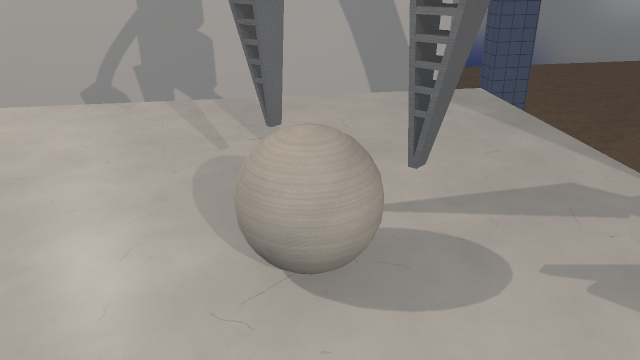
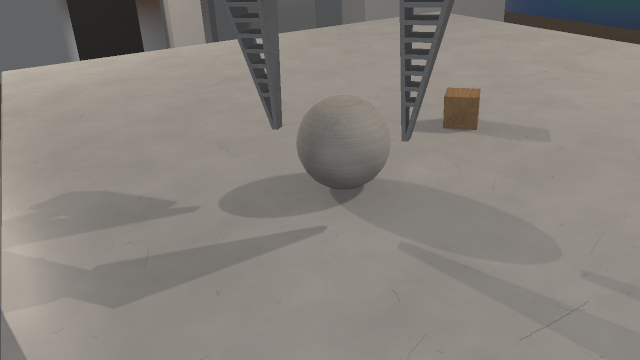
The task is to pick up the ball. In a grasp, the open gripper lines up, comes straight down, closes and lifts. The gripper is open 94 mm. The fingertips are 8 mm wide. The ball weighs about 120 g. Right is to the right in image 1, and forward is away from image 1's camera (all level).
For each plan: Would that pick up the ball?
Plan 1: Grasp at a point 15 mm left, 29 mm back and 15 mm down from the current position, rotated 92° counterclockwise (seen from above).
Yes
